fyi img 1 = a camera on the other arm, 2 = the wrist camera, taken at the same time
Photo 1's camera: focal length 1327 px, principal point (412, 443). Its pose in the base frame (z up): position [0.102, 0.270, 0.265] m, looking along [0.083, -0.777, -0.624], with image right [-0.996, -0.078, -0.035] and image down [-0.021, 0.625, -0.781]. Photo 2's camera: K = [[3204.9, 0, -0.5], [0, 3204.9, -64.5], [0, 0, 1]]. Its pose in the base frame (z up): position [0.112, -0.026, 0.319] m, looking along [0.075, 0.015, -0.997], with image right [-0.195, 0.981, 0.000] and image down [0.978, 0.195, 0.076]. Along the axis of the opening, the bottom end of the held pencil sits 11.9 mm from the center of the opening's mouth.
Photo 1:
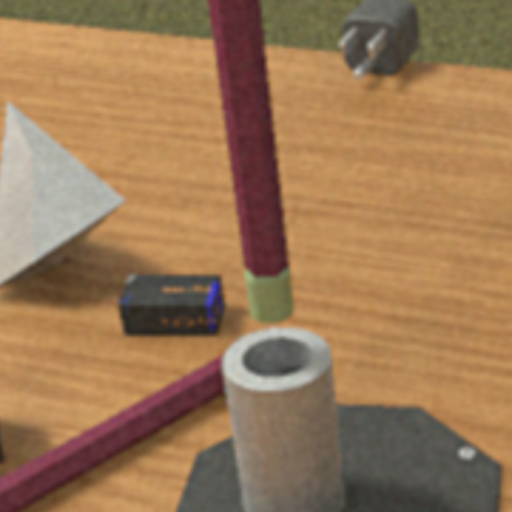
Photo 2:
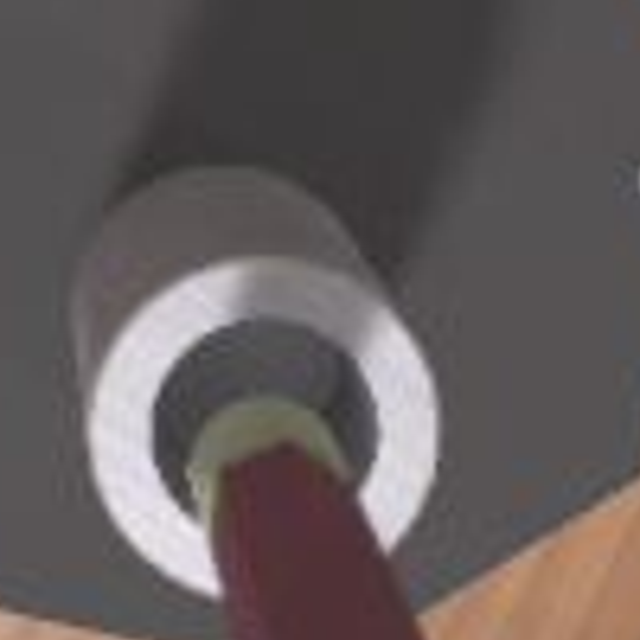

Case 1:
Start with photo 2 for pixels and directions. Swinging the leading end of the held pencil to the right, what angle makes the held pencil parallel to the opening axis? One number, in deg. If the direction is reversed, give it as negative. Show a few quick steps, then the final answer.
Leading end at (263, 466)
30 mm back along its center line: (305, 582)
If it were straight, that would be at (302, 581)
The difference has a component of 2.9 px to the right
At about 15.87 px/mm, that's 2.9 / 15.87 = 0.2 mm
Its back end leans asin(0.2 / 30) = 0° that way
=> 0
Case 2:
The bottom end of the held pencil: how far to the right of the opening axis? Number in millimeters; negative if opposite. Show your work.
Leading end at (263, 466), opening at (264, 431)
Gap along the axis ≈ 11.9 mm
Pushed straight in, it lands at (250, 429)
Its miss has a component of 13.9 px to the left
Scale that way ≈ 13.15 px/mm
Offset = 13.9 / 13.15 = 1.1 mm
=> -1.1
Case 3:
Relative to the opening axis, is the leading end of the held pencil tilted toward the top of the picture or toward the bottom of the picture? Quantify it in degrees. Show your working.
Leading end at (263, 466)
30 mm back along its center line: (305, 582)
If it were straight, that would be at (302, 581)
The difference has a component of 0.9 px toward the bottom of the picture
At about 15.58 px/mm, that's 0.9 / 15.58 = 0.1 mm
Its back end leans asin(0.1 / 30) = 0° that way
=> 0°
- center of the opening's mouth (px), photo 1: (277, 357)
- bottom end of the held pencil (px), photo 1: (272, 314)
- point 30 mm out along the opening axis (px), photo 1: (264, 251)
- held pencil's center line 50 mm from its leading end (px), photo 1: (249, 122)
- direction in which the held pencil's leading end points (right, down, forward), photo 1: [0.04, 0.78, 0.63]
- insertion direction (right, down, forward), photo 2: [0.00, -0.08, 1.00]
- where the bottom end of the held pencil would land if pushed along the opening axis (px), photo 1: (277, 354)
